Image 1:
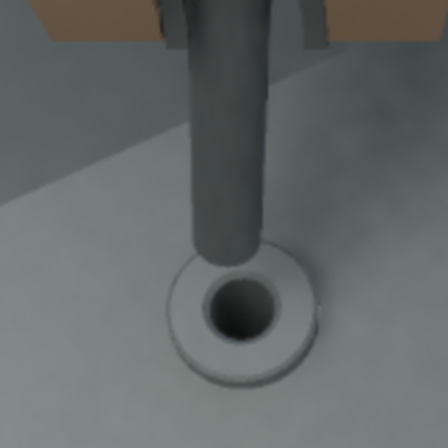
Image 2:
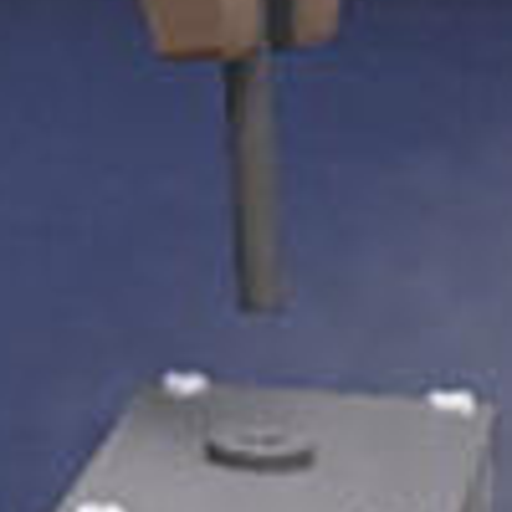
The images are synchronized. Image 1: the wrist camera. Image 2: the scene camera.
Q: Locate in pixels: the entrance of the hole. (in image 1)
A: [241, 307]
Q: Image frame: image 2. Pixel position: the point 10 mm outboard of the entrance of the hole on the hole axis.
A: [265, 354]
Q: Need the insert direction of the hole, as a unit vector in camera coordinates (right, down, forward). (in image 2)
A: [-0.05, 0.95, 0.30]
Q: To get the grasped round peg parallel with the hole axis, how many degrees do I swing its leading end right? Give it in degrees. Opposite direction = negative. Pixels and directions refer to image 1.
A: 7
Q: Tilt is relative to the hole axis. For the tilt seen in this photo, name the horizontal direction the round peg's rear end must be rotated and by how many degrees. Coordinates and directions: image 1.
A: Left, 7°
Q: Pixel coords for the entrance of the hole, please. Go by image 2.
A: [261, 437]
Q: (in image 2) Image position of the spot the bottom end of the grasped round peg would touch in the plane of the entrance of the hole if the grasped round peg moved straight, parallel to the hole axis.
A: [256, 437]
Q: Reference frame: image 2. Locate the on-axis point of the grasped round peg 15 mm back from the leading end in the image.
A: [253, 182]
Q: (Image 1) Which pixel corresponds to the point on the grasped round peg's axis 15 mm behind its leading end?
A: [228, 132]
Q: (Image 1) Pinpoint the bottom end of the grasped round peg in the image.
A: [226, 239]
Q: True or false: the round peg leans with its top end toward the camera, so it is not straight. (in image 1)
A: False
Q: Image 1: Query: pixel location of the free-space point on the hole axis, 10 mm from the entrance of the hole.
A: [232, 269]
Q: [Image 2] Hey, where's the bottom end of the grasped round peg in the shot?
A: [262, 310]
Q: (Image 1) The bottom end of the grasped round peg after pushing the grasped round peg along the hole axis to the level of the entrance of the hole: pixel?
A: [241, 299]
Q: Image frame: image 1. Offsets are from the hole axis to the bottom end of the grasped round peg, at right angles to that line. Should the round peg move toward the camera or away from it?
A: toward
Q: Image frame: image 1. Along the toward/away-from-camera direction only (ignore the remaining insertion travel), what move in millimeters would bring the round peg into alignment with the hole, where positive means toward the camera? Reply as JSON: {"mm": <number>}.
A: {"mm": 1}
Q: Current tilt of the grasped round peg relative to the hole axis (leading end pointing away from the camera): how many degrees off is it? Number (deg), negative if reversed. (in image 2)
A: -10
